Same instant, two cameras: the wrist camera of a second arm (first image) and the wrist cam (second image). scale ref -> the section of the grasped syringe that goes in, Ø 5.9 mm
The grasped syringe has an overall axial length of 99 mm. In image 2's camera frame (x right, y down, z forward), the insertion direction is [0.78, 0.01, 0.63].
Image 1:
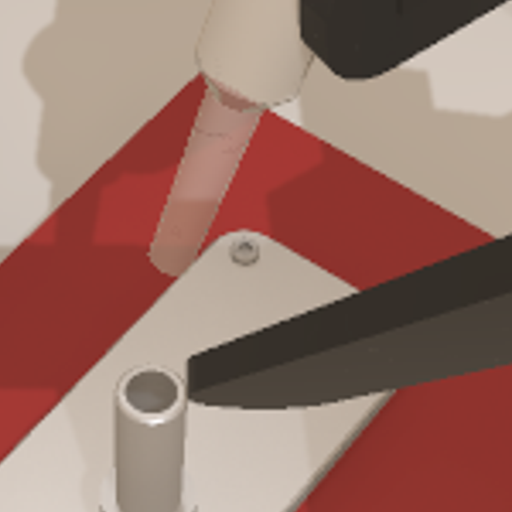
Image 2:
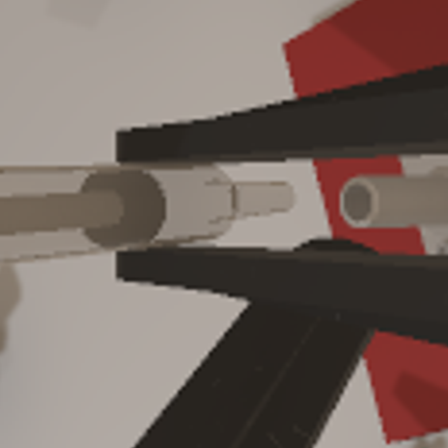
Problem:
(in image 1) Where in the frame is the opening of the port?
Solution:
(151, 392)

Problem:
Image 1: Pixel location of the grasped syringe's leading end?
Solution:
(169, 260)

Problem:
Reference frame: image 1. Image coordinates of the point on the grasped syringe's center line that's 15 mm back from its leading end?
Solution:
(214, 150)

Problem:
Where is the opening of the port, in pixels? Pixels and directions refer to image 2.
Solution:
(357, 202)

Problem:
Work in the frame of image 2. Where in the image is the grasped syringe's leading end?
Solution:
(281, 196)

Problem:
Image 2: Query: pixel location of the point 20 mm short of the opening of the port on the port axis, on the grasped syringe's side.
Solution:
(272, 204)

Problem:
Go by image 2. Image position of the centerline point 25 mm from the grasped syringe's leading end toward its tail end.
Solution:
(203, 201)

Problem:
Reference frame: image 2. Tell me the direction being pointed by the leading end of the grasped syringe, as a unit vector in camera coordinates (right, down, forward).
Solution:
[0.54, -0.01, 0.84]

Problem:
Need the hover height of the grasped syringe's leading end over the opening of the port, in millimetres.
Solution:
21

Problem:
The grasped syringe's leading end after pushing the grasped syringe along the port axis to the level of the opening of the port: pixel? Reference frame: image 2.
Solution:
(369, 195)

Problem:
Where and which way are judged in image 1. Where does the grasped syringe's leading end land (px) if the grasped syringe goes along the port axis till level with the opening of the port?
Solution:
(165, 374)

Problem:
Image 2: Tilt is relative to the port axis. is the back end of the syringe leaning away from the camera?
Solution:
no

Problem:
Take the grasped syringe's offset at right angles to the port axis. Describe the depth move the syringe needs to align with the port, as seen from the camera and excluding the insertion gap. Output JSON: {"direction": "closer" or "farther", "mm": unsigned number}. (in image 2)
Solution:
{"direction": "farther", "mm": 3}

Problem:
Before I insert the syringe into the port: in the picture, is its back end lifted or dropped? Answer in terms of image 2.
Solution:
Dropped

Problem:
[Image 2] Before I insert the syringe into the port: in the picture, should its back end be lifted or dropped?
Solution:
Lifted

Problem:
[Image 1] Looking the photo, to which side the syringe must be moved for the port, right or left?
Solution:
Left

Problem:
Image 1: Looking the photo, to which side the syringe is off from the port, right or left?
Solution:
Right
